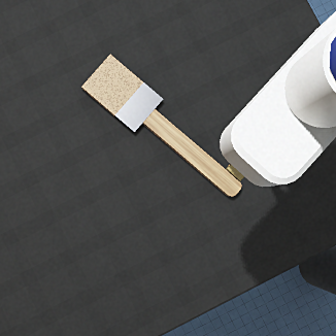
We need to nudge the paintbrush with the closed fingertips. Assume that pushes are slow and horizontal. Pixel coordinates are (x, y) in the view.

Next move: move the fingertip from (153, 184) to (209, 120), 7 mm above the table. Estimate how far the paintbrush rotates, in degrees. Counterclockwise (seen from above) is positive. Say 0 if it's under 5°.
32
